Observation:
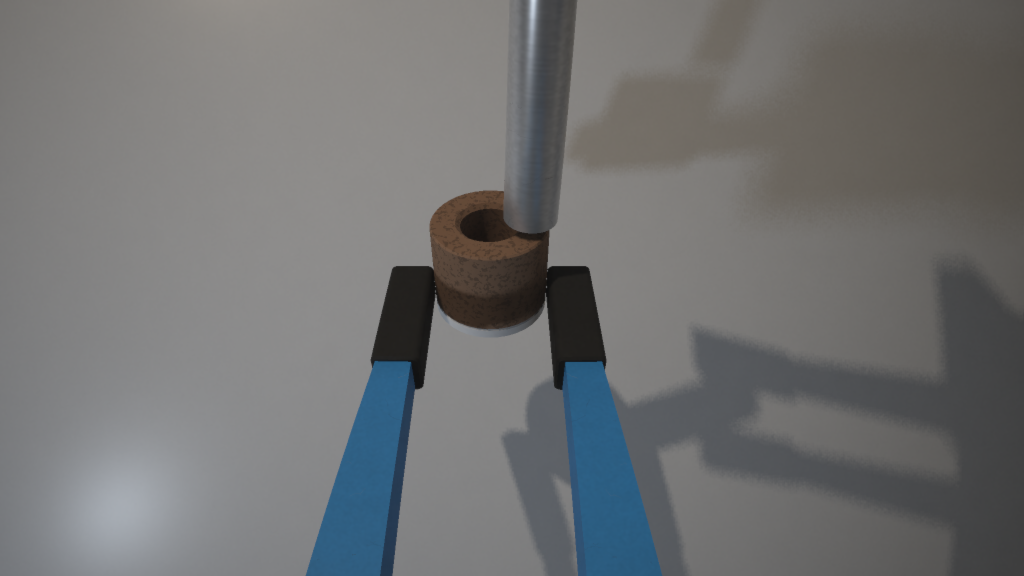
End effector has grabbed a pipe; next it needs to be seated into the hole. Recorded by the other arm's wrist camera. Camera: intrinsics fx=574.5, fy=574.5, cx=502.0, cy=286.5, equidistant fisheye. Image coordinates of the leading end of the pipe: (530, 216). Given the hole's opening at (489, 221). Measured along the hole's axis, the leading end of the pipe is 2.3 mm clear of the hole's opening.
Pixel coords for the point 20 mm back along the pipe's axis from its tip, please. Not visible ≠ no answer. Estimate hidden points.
(535, 136)

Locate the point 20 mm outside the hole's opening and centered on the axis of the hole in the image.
(488, 141)

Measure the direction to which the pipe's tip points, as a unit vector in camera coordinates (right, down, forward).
[-0.02, 0.73, 0.69]

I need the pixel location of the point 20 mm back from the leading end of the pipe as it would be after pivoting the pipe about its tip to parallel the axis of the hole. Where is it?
(533, 134)

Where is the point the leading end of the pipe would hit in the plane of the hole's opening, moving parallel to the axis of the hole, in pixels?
(530, 225)

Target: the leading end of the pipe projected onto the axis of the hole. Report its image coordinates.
(489, 212)

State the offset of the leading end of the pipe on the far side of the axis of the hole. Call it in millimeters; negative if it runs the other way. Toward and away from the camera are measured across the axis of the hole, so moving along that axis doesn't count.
-1.5

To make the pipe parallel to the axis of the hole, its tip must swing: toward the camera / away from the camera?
Toward

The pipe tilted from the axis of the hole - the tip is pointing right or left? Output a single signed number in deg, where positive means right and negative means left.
-1

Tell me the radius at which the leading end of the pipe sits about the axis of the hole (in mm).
9.2

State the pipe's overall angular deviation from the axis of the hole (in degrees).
2
